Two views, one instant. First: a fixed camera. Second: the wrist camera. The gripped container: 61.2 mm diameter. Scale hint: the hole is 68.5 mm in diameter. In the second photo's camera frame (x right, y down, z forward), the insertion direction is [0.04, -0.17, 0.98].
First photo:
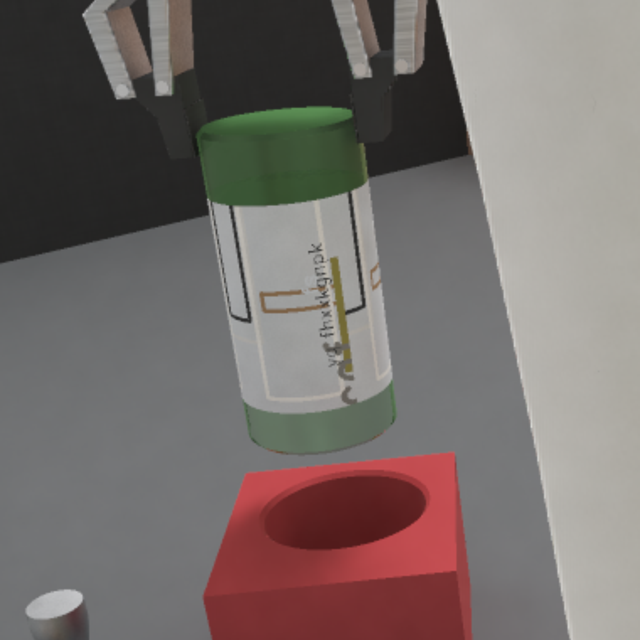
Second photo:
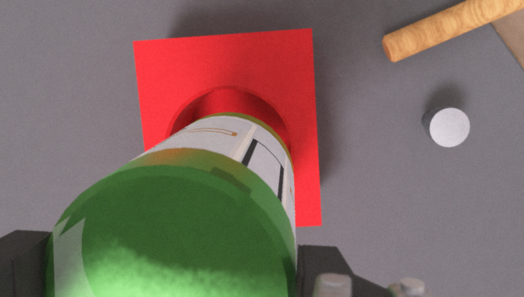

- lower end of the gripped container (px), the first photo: x=323, y=425
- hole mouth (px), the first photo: x=344, y=507
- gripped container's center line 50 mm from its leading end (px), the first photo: x=306, y=311
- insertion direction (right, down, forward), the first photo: [0.09, 0.91, 0.39]
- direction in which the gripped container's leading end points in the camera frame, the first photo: [0.07, 0.92, 0.39]
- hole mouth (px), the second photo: x=229, y=151
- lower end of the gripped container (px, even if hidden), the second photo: x=230, y=175
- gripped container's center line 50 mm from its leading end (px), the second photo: x=214, y=204
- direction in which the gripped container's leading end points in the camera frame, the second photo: [0.06, -0.17, 0.98]
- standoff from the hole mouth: 35.8 mm
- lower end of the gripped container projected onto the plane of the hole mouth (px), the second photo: x=237, y=160
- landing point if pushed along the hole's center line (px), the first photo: x=336, y=502
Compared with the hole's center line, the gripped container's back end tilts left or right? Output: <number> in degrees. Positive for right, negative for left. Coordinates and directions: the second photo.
-1
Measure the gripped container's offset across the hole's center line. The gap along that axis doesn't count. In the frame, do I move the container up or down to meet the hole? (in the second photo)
up
